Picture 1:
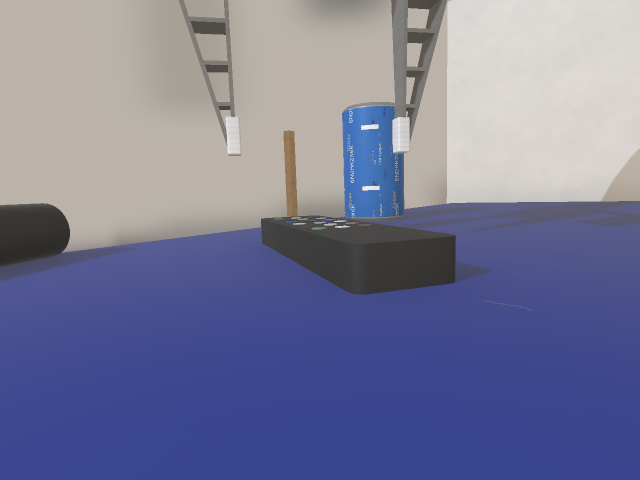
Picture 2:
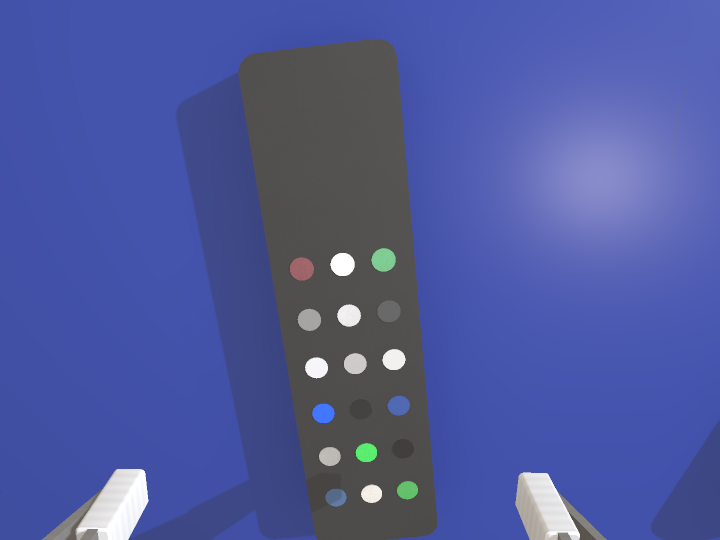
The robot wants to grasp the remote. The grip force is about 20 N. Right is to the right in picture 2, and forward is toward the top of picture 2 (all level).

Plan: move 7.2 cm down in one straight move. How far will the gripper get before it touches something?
About 5.7 cm

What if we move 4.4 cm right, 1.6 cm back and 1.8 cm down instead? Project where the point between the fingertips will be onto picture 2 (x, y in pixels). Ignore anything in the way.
[488, 490]

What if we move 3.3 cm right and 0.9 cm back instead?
[465, 517]

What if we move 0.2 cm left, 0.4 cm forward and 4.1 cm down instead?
[332, 390]
